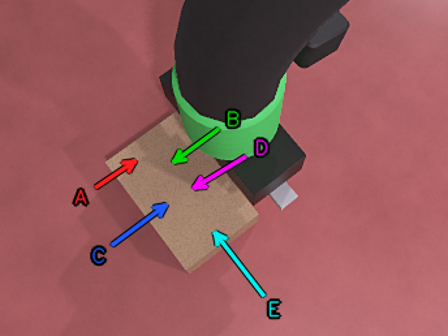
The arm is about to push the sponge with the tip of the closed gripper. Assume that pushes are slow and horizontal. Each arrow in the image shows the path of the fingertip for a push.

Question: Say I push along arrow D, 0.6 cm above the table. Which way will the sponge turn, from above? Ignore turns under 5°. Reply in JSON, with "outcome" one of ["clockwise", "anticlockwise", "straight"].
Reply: {"outcome": "straight"}
